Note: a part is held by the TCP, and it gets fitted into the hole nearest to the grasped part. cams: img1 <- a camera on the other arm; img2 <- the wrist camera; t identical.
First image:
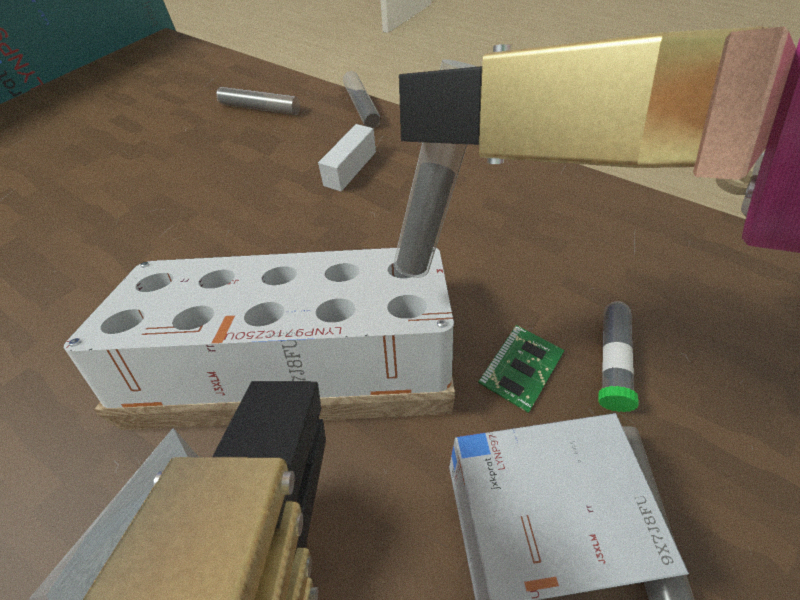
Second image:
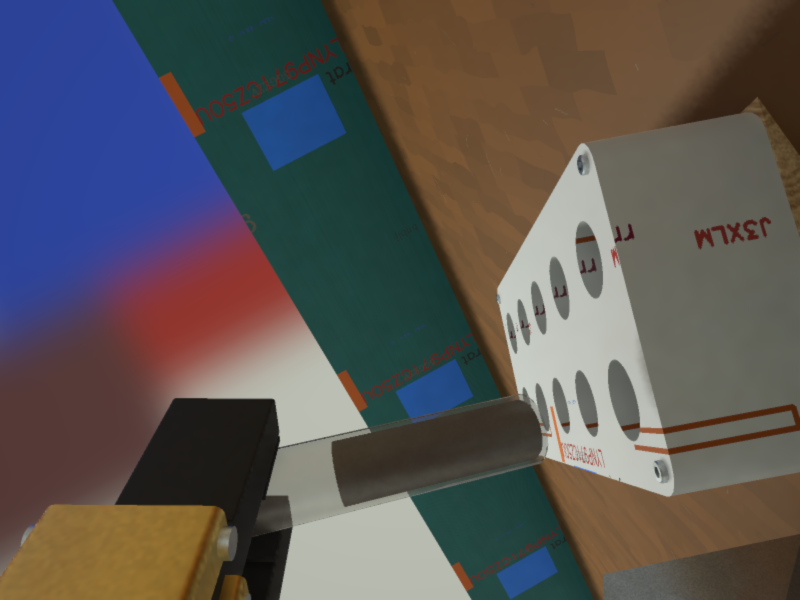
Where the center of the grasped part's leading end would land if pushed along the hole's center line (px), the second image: (628, 409)
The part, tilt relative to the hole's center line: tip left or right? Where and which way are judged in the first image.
Left
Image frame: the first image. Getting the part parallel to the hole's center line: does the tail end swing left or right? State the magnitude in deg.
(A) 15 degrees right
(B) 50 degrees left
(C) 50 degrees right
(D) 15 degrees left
D
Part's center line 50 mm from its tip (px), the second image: (323, 477)
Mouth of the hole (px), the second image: (623, 400)
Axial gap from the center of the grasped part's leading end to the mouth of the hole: 23.1 mm
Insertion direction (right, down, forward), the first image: [0.05, 0.81, 0.58]
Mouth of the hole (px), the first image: (407, 306)
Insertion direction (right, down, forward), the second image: [0.98, -0.18, 0.00]
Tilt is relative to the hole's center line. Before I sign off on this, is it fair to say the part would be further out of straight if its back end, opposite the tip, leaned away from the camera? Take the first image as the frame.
No
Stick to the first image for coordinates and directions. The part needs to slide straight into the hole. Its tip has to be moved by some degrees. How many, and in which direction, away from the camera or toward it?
2 degrees, toward the camera.
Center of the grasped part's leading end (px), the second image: (532, 427)
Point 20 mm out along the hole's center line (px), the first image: (405, 271)
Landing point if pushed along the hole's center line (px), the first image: (412, 308)
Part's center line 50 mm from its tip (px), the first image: (439, 161)
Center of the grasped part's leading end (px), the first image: (410, 268)
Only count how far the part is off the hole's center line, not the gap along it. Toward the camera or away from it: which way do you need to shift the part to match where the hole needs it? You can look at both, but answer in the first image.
Away
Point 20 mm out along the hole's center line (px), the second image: (541, 415)
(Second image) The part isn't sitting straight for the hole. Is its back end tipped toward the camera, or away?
Toward
